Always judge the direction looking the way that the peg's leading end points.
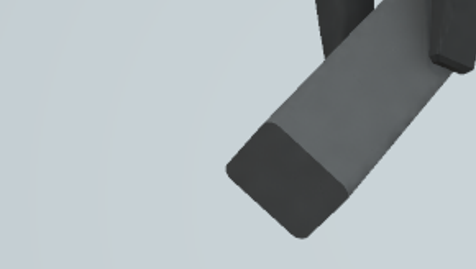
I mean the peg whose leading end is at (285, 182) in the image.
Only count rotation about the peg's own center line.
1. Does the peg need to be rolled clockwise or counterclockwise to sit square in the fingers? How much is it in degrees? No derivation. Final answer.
21 deg counterclockwise
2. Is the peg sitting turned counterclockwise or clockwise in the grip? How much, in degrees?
21 deg clockwise
